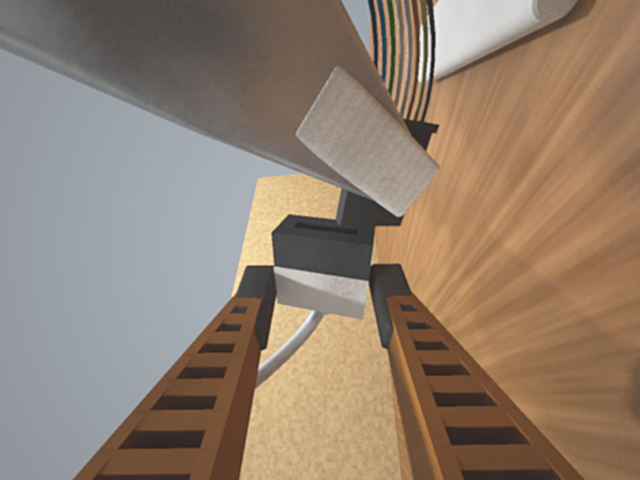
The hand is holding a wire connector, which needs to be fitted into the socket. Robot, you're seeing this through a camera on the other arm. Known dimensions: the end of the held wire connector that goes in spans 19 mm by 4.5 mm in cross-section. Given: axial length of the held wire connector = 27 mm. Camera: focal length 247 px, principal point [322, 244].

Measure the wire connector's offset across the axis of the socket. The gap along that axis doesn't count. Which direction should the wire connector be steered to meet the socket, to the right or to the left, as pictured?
It should be steered to the left.
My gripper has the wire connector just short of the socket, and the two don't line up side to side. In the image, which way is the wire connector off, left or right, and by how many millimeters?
Right, 12.3 mm
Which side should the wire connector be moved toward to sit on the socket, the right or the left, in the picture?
left
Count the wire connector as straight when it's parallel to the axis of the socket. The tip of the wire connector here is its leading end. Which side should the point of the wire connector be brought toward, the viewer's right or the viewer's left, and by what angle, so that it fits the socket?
The viewer's right, 7°
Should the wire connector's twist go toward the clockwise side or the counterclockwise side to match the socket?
clockwise
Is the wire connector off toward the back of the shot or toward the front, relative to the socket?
Toward the front
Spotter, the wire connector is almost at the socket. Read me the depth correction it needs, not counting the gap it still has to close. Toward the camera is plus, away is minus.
-2.2 mm
